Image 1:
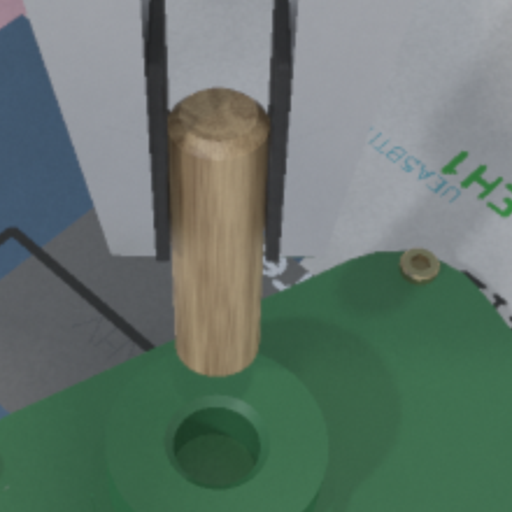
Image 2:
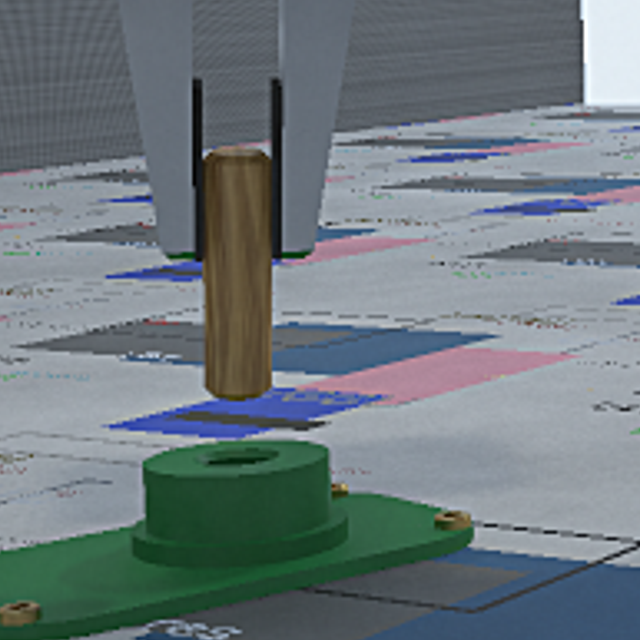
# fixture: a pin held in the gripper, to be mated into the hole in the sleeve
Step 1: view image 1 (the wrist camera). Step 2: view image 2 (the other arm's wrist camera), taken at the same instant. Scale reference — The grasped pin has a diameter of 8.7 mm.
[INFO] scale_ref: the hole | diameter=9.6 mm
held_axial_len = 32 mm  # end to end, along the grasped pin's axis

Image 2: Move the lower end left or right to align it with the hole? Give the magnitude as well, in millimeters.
left, 0.6 mm

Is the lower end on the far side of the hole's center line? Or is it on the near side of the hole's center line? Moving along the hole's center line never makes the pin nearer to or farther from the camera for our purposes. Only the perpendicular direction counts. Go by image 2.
near side

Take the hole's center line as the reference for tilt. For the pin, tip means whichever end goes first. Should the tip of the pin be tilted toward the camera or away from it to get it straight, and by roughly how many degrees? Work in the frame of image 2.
Toward the camera, 7°

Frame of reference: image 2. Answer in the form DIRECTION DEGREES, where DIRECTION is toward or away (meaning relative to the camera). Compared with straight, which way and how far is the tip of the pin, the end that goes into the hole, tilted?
away 7
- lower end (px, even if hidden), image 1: x=217, y=348
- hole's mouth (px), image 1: x=217, y=441
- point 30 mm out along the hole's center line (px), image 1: x=233, y=288
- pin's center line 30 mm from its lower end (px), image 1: x=218, y=132
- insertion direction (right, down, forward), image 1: [-0.04, 0.47, 0.88]
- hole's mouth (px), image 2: x=236, y=457
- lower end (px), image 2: x=238, y=393
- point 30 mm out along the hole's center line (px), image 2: x=225, y=232
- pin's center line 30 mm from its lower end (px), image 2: x=237, y=167
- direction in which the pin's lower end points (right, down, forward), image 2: [-0.03, 0.98, 0.19]
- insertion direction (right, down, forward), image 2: [0.03, 1.00, 0.09]
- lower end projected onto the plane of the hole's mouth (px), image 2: x=241, y=465
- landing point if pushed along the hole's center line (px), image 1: x=213, y=392
